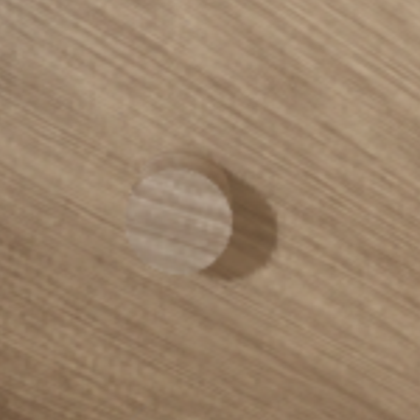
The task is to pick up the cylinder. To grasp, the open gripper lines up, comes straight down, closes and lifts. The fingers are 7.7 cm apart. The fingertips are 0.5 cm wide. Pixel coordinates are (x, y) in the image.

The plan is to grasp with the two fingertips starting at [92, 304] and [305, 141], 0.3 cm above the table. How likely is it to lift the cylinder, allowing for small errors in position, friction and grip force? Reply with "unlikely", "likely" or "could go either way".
could go either way
